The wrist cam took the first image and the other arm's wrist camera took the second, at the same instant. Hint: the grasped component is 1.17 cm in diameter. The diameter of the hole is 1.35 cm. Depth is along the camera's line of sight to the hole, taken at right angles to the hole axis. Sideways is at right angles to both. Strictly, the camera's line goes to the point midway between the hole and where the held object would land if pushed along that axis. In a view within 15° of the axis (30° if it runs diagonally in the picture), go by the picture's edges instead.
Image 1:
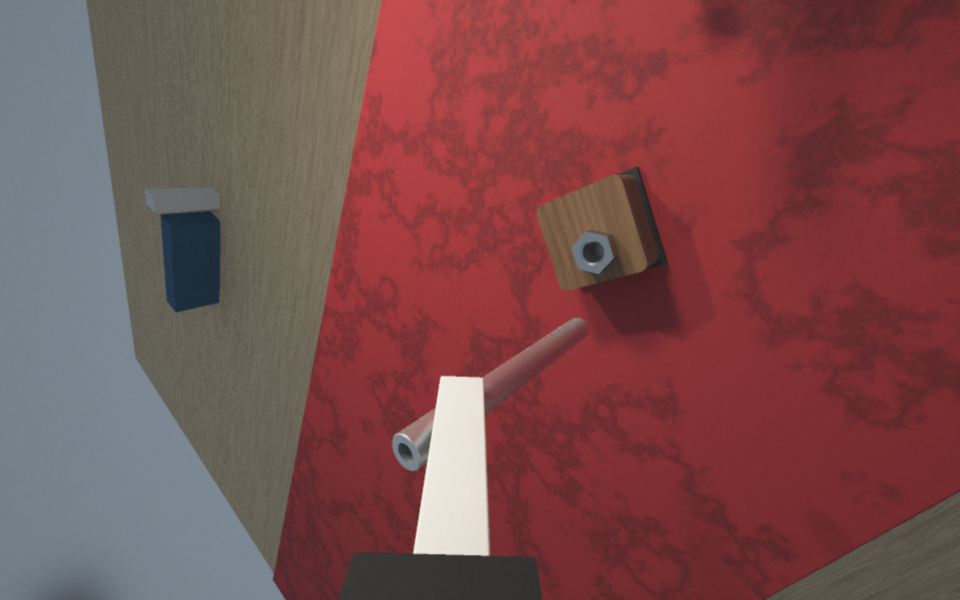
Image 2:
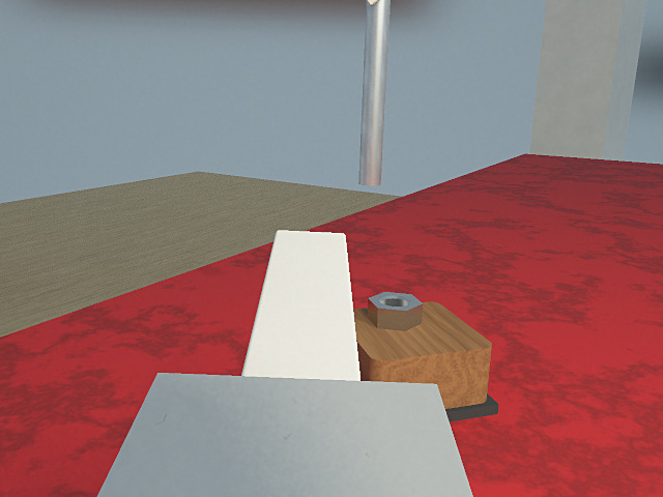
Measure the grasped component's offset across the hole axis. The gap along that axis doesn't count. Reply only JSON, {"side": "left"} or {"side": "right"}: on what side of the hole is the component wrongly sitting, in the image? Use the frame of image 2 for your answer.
{"side": "left"}
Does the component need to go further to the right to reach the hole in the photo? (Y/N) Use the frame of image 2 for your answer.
Y
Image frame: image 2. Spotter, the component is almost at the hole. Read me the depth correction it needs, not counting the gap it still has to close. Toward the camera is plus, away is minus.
+29.8 mm
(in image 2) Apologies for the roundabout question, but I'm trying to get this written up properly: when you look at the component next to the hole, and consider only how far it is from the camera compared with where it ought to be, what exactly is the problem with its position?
It's too far from the camera
